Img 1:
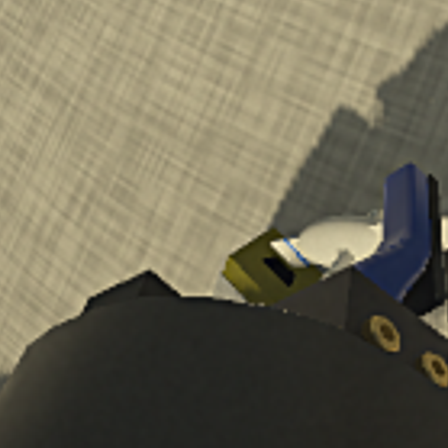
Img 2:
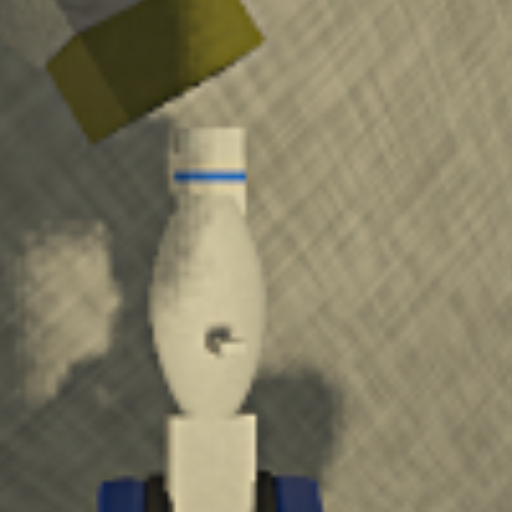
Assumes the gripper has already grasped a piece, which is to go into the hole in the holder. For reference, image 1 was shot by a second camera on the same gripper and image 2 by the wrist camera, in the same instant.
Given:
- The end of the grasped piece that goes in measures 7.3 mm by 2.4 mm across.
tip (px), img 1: (284, 251)
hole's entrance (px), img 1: (280, 269)
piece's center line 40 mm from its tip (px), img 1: (428, 227)
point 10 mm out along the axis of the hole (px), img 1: (289, 249)
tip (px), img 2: (208, 128)
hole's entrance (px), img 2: (177, 95)
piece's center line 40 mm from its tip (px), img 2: (210, 500)
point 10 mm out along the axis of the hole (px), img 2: (227, 176)
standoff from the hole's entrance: 4.6 mm
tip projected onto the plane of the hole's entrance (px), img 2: (185, 91)
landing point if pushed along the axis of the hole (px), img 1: (280, 260)
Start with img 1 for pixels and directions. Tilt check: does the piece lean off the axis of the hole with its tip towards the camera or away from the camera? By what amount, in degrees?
away, 7.3 degrees
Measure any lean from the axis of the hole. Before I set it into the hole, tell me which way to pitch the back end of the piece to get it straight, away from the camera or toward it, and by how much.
Away from the camera by 7.3°
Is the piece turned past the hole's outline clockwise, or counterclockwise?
counterclockwise
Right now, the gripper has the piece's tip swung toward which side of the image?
Left
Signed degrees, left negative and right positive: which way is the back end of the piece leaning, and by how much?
+30.1°
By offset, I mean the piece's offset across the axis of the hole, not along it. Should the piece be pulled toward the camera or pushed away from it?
pulled
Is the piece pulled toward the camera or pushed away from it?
pushed
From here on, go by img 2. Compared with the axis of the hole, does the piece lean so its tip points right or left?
right
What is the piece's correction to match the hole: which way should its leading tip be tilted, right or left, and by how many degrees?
Left, 30.3 degrees
